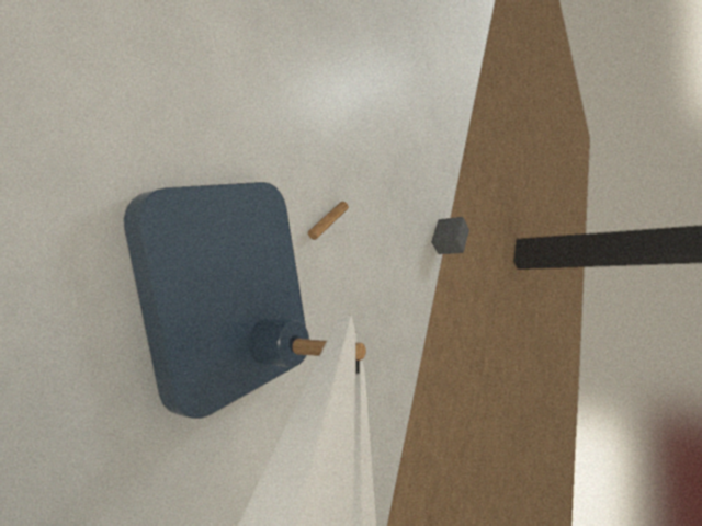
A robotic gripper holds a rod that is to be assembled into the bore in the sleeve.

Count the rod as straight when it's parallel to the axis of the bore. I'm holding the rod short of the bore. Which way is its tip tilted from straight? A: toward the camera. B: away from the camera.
B
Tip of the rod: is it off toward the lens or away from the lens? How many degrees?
Away from the lens, 9°
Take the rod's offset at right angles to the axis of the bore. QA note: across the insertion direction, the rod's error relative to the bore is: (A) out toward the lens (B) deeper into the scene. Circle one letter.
A
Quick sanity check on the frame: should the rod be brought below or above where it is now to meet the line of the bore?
Above
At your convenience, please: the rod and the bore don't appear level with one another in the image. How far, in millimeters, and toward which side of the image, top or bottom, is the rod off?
Toward the bottom, 0.9 mm
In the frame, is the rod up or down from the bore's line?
It's down from the line in the frame.
